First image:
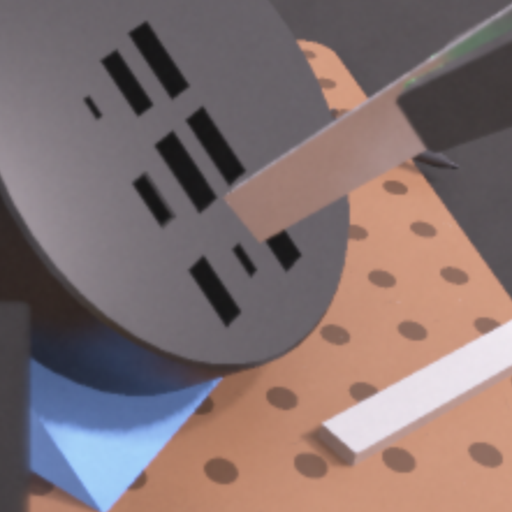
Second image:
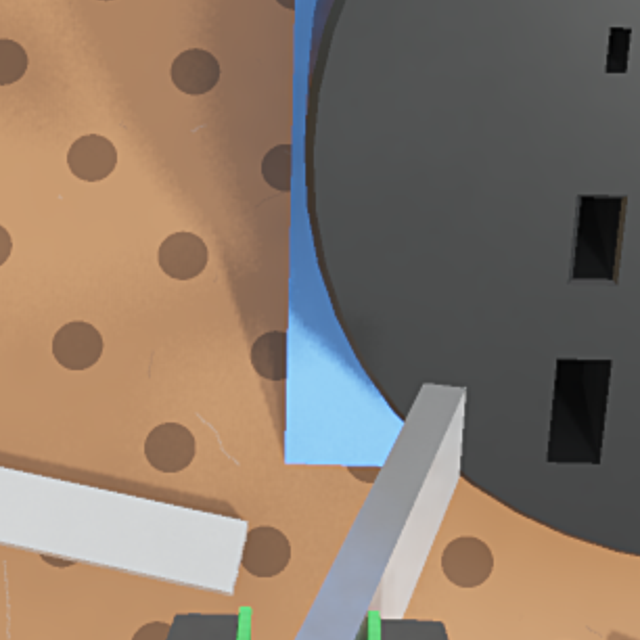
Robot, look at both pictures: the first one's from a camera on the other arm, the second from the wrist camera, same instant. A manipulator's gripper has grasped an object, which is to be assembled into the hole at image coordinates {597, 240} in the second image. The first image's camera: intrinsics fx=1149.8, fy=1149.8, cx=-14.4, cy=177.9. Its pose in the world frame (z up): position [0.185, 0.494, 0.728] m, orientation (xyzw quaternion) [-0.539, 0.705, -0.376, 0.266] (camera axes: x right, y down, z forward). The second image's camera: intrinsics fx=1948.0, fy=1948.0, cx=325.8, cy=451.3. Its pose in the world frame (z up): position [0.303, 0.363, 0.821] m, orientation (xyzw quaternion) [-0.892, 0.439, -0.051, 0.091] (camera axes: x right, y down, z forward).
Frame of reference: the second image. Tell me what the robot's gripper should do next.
Swing the object's tail end 10° right and 11° to the far side, pivoting on its tip. Shift the object 24.4 mm right and 2.1 mm to the near side. Then slide it straight in.
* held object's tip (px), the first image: [248, 213]
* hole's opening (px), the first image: [154, 199]
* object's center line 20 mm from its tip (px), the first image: [303, 180]
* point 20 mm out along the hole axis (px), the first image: [210, 172]
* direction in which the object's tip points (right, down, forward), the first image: [-0.34, 0.35, 0.87]
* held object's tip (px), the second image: [441, 431]
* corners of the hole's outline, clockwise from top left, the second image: [581, 198], [622, 199], [613, 281], [572, 280]
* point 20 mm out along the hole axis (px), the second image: [614, 304]
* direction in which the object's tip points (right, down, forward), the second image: [0.22, -0.37, 0.90]
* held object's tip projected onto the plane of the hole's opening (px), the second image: [429, 283]
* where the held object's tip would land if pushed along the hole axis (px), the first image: [121, 269]

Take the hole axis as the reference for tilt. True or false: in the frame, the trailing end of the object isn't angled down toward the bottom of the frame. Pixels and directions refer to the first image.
True

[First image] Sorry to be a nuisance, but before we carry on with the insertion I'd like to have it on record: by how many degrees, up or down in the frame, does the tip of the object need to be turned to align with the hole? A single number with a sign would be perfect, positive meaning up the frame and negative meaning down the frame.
+5°
